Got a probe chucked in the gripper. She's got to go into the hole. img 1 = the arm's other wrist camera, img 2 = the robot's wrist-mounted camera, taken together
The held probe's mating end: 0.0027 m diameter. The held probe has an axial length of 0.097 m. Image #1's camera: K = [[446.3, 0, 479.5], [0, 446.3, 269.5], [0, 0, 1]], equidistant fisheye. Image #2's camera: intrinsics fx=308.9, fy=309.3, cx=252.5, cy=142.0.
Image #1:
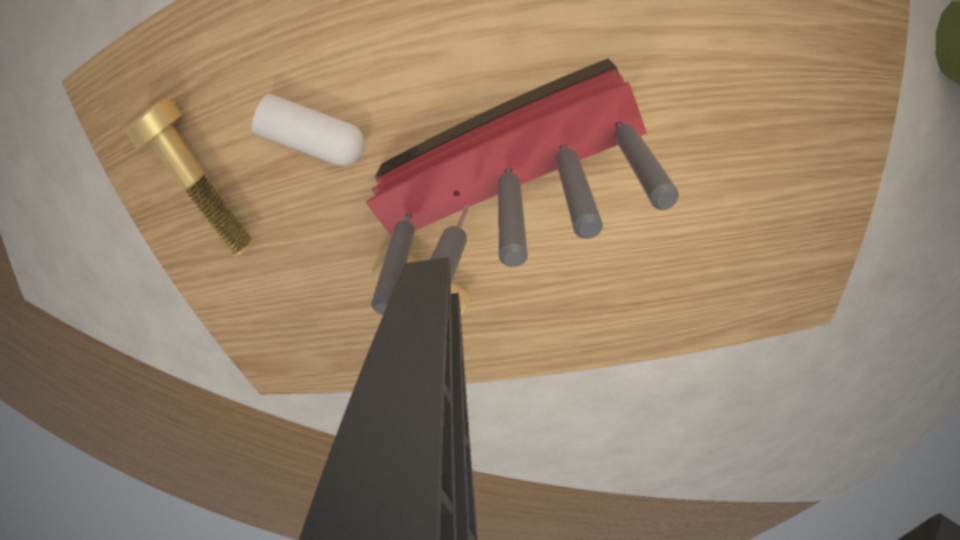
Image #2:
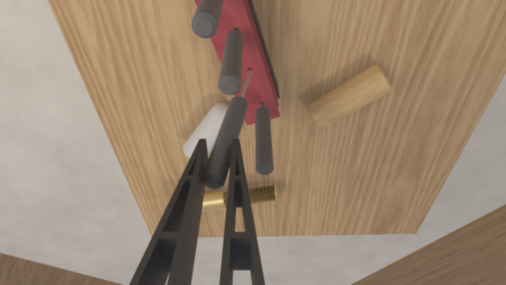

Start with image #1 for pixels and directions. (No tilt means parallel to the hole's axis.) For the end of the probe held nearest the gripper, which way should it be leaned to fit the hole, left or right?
right

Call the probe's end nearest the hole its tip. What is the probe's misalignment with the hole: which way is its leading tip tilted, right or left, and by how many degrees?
Right, 7 degrees

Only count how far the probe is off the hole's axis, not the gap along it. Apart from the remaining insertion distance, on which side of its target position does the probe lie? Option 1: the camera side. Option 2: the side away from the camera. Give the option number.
1

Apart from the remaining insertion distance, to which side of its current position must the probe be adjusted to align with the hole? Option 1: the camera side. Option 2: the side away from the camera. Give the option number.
2

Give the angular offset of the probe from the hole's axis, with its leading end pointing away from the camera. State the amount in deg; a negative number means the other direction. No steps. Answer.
8

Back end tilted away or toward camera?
toward
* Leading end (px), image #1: (468, 204)
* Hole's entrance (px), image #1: (456, 193)
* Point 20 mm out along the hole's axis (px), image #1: (453, 214)
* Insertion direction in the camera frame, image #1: [0.03, -0.64, 0.77]
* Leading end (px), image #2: (250, 68)
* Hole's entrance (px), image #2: (250, 69)
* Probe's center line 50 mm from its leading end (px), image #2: (234, 117)
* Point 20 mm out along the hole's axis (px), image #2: (249, 84)
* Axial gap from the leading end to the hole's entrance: 11 mm
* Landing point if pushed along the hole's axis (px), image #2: (251, 60)
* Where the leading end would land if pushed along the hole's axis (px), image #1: (469, 193)

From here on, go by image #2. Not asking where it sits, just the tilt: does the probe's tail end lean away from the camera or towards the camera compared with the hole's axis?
Away
